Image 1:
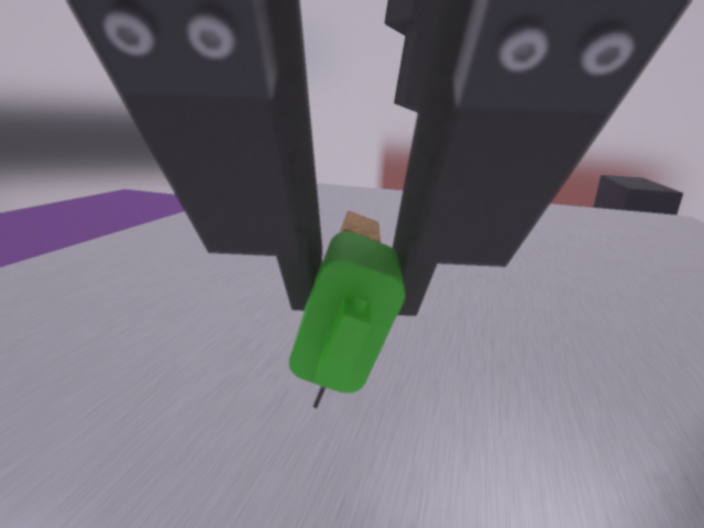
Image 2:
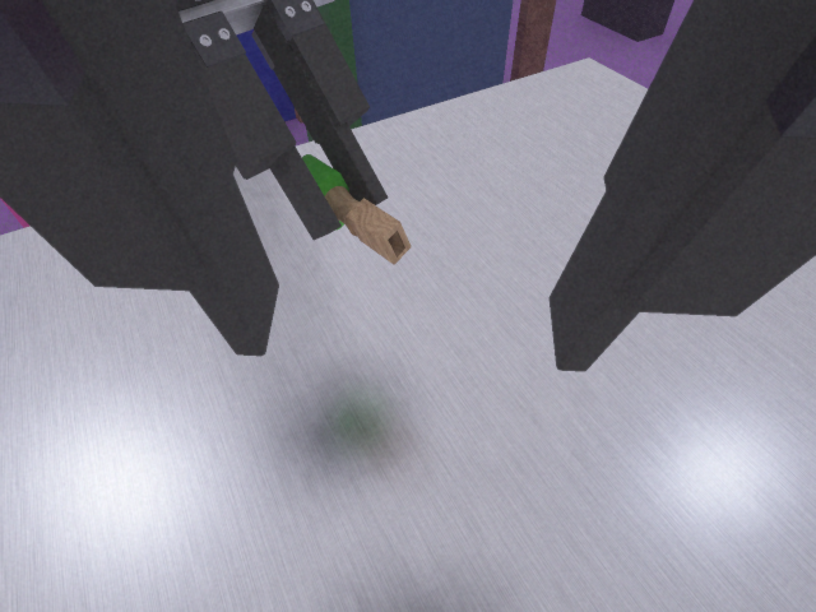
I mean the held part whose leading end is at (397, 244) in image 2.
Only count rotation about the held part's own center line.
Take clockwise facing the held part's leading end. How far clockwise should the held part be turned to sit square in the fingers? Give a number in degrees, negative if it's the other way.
+18.2
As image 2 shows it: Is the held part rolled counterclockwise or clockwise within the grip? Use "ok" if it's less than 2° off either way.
Counterclockwise
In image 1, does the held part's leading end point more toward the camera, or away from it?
Away
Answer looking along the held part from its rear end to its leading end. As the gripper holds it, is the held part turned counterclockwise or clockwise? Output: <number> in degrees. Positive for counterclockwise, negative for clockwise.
-18.2
